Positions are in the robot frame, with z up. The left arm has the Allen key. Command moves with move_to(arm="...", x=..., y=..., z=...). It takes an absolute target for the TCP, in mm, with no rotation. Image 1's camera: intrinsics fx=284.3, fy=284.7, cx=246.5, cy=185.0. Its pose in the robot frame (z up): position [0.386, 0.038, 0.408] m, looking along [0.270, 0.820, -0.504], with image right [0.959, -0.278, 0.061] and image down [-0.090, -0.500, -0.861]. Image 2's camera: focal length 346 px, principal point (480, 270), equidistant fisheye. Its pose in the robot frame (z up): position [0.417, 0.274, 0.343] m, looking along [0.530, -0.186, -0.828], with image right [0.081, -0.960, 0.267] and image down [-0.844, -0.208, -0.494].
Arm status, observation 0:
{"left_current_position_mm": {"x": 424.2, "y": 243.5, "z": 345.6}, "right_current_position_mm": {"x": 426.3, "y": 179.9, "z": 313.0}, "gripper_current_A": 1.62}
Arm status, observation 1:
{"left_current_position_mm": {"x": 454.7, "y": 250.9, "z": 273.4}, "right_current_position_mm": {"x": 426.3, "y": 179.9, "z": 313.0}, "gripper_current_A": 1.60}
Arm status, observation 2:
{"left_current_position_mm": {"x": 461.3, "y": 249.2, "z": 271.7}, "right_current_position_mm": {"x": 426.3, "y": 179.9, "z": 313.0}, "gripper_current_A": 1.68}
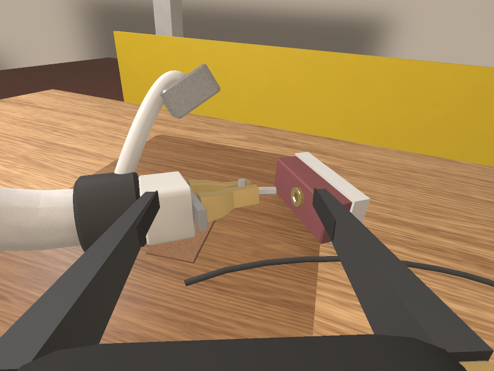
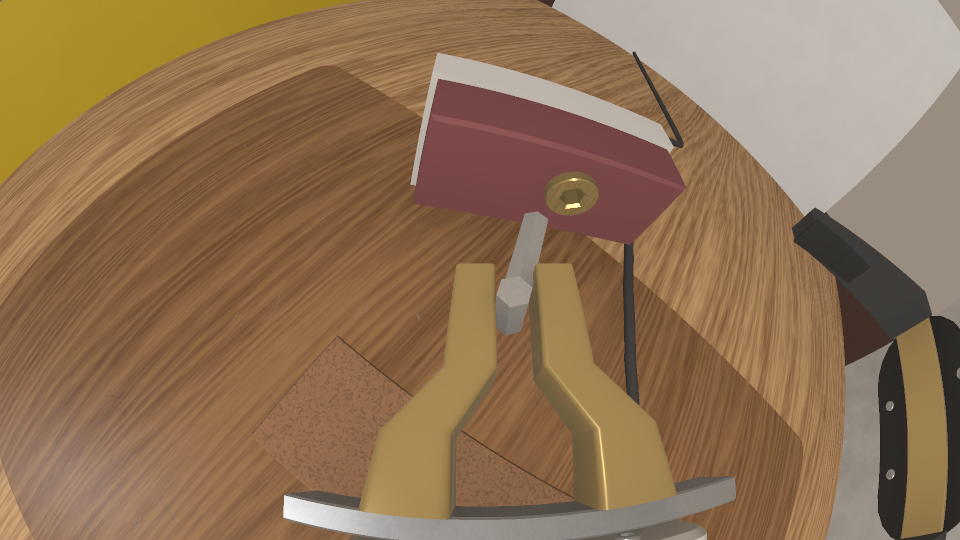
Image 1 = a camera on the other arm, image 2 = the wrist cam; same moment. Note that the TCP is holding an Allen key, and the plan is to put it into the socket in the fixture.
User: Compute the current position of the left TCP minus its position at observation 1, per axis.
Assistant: {"x": 6.6, "y": -1.7, "z": -1.7}
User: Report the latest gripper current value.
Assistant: 1.68 A
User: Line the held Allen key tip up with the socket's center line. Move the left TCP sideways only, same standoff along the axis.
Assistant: move_to(arm="left", x=462.5, y=234.8, z=271.3)
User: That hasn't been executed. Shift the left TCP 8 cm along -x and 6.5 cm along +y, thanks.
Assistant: move_to(arm="left", x=381.3, y=314.2, z=271.7)
